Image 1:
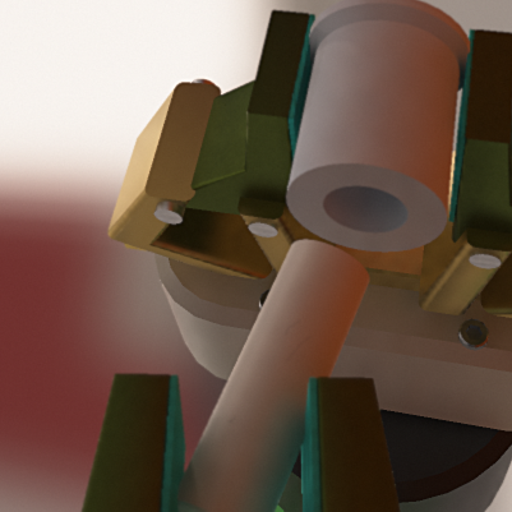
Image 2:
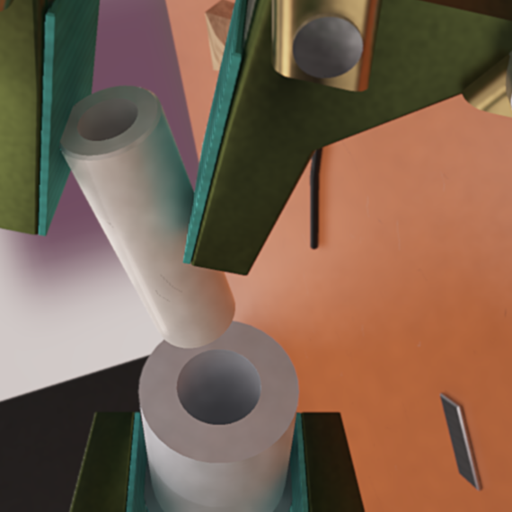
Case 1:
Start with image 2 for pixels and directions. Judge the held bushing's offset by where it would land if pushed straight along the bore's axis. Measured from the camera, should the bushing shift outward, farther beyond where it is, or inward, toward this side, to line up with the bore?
Inward

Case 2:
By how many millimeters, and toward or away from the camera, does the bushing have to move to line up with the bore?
3.9 mm toward the camera.

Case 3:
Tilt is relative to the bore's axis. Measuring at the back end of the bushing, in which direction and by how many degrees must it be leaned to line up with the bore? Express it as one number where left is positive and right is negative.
-13°

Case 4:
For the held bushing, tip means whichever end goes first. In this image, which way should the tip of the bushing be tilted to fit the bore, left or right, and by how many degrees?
Left, 13 degrees

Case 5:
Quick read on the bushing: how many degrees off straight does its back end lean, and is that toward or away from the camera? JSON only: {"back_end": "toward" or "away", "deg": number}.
{"back_end": "toward", "deg": 2}

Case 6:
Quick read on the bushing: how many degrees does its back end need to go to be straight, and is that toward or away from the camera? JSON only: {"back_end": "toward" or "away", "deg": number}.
{"back_end": "away", "deg": 2}

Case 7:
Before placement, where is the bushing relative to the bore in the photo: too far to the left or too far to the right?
It's too far to the left.

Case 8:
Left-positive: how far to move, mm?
-2.7 mm

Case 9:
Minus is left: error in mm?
-2.7 mm
